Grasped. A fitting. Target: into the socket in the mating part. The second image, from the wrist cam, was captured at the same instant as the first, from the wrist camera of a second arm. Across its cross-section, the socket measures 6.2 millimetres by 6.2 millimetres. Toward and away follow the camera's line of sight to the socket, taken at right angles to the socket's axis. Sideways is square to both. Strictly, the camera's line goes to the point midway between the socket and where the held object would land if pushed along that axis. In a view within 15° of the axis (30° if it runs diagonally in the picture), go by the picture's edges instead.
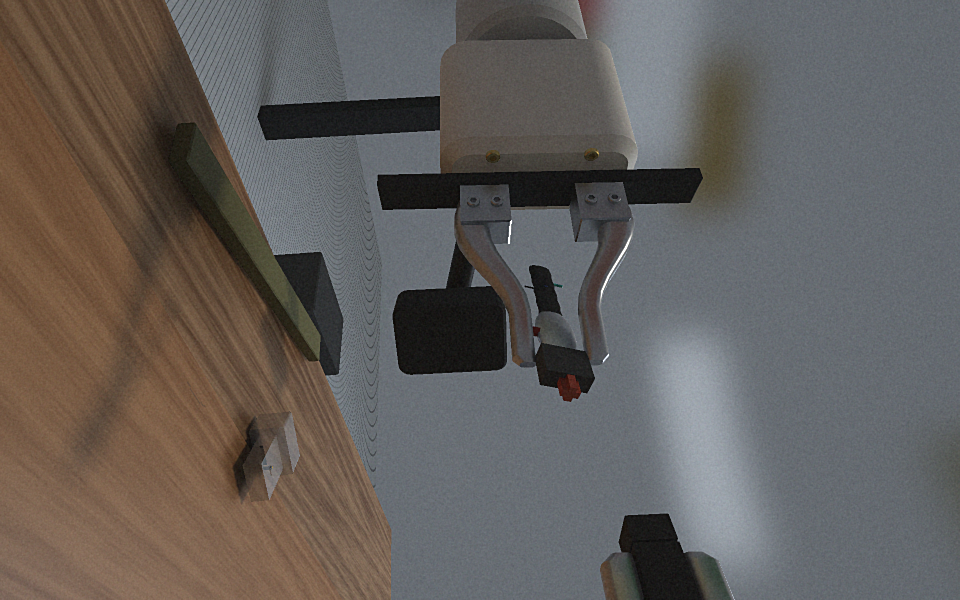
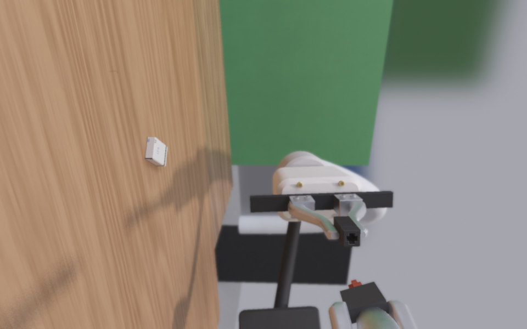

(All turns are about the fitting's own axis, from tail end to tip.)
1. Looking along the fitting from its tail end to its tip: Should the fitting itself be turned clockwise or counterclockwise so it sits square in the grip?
clockwise
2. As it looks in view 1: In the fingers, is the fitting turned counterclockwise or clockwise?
clockwise
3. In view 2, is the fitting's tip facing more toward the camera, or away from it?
away
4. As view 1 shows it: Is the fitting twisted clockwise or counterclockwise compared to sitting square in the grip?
clockwise
